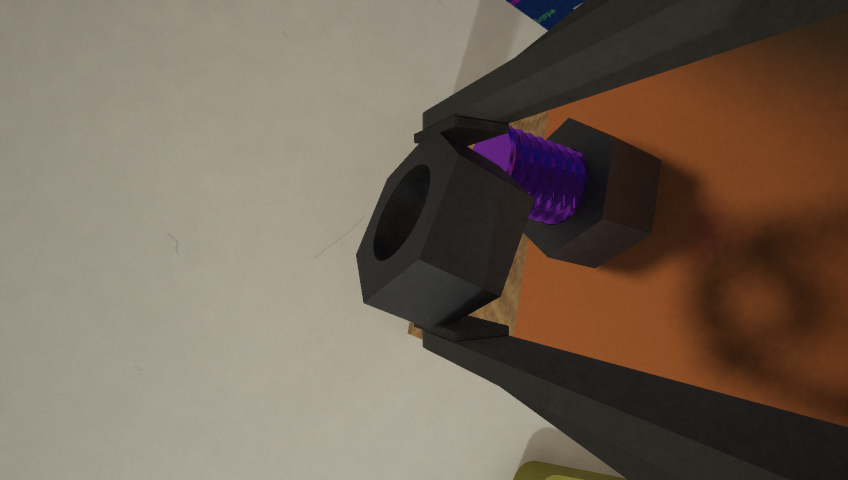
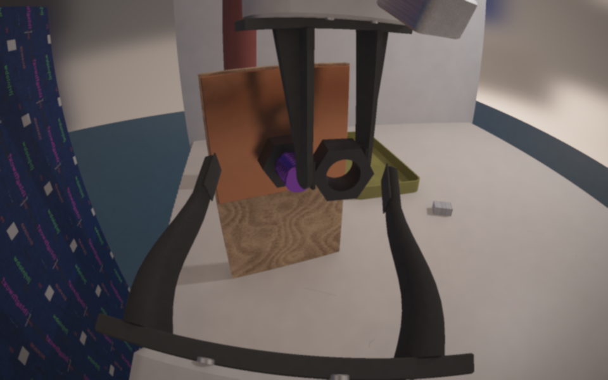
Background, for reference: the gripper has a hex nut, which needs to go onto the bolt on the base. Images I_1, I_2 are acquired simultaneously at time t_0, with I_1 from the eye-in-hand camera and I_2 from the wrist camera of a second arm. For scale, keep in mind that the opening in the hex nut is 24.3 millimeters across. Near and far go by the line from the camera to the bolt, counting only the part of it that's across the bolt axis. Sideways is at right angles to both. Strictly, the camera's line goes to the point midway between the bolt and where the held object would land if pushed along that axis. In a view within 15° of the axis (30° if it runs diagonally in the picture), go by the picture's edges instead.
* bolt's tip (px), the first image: [486, 163]
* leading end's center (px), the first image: [470, 246]
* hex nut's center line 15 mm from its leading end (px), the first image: [419, 221]
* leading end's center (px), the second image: [336, 163]
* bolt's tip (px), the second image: [300, 179]
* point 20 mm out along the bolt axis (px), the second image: [309, 192]
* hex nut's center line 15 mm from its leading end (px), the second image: [341, 172]
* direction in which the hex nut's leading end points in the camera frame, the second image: [-0.15, -0.50, 0.85]
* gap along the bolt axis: 9 mm
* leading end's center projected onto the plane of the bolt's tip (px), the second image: [331, 158]
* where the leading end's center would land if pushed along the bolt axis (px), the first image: [499, 253]

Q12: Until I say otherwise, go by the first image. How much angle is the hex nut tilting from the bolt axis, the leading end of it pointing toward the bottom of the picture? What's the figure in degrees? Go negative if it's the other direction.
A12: 12

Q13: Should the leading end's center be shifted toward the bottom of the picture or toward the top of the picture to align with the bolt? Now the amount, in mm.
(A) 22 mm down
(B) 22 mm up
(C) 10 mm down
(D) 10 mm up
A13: B

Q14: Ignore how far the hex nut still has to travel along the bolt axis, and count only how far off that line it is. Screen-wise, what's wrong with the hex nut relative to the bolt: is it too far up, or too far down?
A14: It's too far down on the screen.

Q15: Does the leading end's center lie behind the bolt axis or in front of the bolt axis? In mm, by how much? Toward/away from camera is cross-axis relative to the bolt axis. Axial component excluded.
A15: 18 mm in front

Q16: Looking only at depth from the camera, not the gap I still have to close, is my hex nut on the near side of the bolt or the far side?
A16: It's on the near side.

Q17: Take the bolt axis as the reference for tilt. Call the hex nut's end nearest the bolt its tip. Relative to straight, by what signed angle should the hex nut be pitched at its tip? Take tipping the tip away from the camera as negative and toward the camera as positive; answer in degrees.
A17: -3°

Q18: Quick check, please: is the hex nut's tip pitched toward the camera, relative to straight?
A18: Yes
